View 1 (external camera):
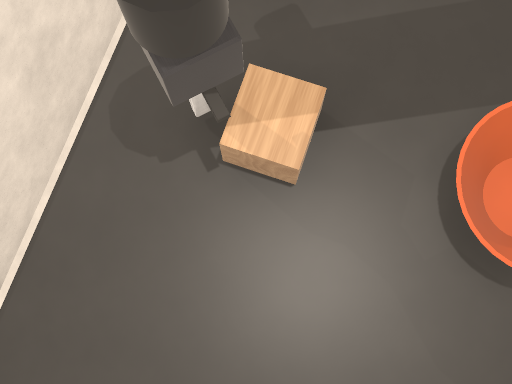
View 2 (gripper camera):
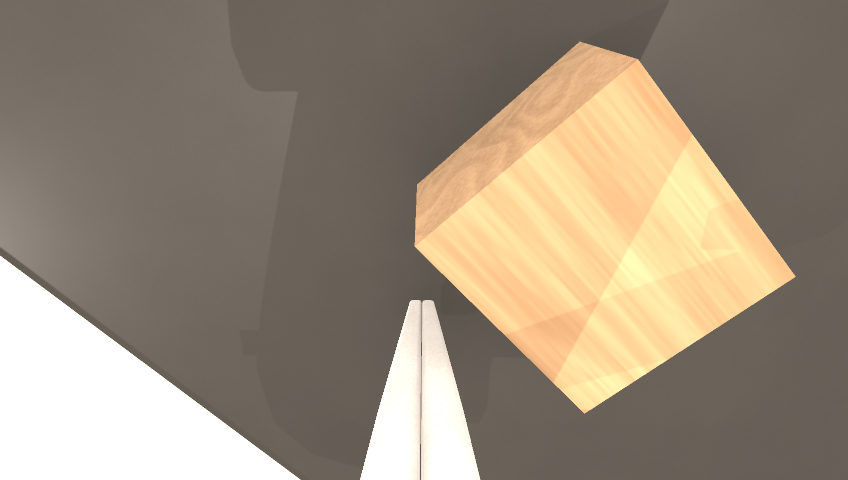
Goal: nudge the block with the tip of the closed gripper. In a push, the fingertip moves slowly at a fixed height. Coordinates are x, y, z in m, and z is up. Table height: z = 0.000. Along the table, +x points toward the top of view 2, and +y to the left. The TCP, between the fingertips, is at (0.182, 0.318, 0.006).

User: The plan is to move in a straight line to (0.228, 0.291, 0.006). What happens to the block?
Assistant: It slides, and turns clockwise by about 25° (seen from above).

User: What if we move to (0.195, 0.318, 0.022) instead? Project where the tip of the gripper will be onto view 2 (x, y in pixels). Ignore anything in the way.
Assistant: (421, 310)
